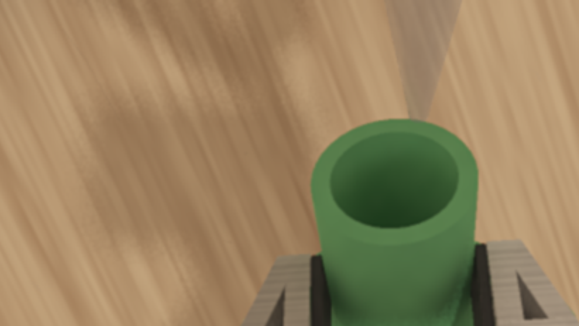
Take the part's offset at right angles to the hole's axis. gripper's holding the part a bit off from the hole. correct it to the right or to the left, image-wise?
to the left
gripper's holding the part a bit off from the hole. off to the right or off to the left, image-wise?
to the right
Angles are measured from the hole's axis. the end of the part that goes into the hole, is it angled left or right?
left
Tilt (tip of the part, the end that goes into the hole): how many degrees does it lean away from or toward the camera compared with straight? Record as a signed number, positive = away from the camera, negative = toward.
-3°
